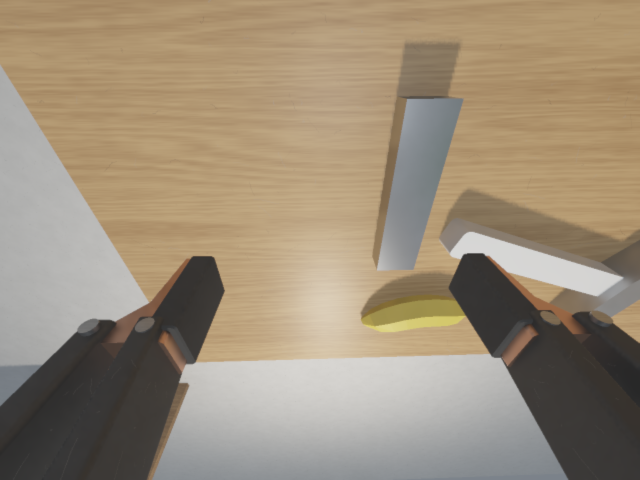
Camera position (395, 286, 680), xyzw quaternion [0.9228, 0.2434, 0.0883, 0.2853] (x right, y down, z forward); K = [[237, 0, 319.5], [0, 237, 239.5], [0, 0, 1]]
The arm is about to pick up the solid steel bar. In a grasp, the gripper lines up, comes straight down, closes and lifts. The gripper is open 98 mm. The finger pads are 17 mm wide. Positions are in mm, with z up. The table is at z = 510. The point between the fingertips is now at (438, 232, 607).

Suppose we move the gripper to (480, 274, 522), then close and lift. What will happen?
It's held firmly, and lifts cleanly.
